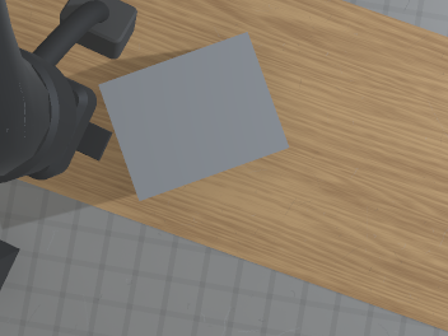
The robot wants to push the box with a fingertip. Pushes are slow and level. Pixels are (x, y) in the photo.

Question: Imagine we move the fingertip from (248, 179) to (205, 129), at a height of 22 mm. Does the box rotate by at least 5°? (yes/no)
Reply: no
